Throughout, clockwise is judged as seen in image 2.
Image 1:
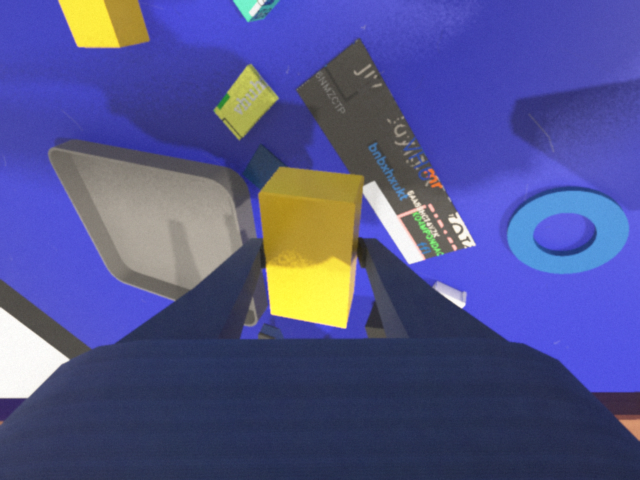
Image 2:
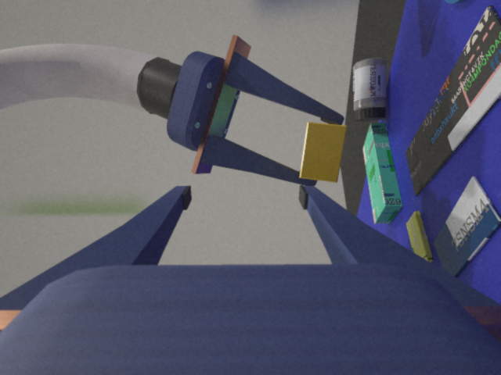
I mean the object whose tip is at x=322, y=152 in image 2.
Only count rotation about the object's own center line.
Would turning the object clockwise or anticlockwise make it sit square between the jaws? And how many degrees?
clockwise, 14.1 degrees
